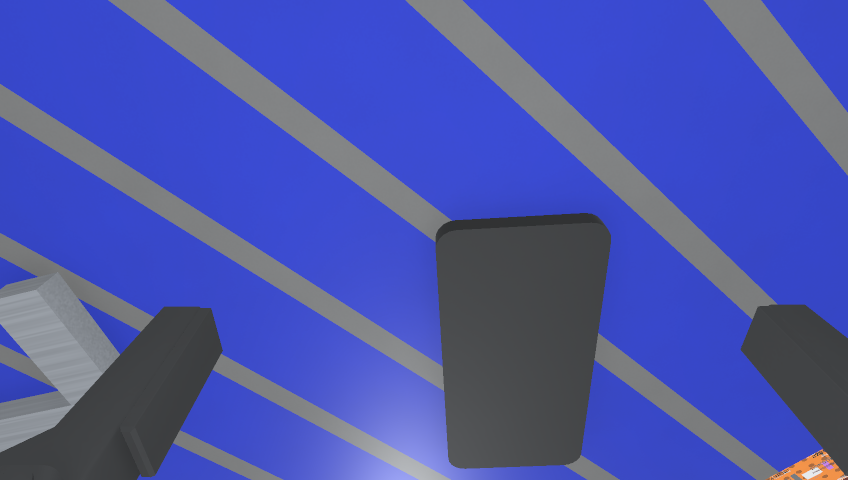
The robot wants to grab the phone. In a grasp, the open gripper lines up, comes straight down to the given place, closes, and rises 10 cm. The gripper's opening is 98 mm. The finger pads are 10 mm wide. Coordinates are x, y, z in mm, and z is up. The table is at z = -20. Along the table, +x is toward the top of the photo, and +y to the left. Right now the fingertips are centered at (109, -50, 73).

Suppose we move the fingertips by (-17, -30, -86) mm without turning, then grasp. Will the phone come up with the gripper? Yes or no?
No

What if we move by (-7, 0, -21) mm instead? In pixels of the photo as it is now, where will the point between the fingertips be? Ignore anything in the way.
(470, 294)

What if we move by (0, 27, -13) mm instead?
(346, 288)
